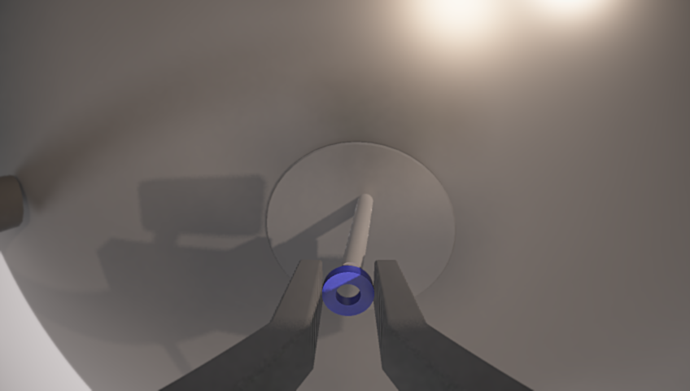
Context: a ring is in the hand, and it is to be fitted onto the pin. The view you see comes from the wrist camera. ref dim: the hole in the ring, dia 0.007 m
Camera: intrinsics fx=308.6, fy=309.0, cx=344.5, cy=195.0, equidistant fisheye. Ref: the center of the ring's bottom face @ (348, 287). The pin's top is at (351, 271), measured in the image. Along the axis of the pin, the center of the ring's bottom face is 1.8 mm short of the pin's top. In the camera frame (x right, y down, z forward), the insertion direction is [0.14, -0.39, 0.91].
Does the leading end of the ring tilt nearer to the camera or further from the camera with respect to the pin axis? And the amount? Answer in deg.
10.7° further

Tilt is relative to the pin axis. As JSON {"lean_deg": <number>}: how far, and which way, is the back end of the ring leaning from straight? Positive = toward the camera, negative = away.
{"lean_deg": 10.7}

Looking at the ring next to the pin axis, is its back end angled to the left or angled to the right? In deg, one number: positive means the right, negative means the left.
5.7

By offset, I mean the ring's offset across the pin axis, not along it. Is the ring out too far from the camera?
Yes

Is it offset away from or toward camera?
Away
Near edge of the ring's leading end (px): (352, 265)
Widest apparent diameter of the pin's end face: 23 px
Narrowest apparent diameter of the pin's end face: 18 px
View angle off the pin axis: 37.6°
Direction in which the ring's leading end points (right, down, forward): [0.01, -0.23, 0.97]
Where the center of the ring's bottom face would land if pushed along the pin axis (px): (348, 283)
